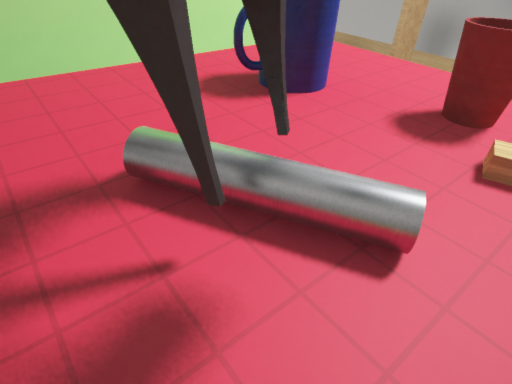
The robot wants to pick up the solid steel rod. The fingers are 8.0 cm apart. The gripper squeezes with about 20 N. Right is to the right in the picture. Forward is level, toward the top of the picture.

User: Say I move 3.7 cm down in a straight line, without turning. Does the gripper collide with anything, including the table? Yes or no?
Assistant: Yes
